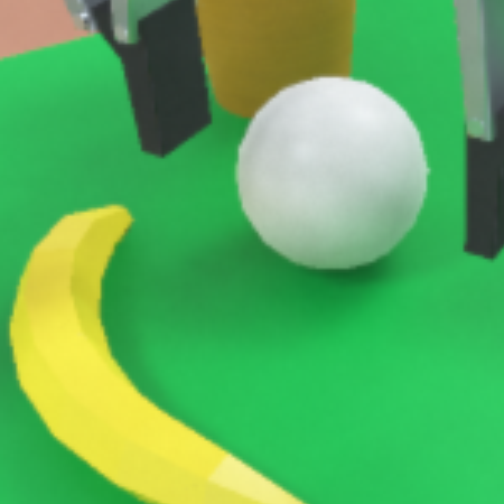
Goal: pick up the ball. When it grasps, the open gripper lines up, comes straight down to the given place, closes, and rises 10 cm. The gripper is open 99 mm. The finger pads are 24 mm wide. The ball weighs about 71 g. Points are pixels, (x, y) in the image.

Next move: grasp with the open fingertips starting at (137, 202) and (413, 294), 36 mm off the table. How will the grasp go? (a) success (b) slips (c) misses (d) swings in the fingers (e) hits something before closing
c
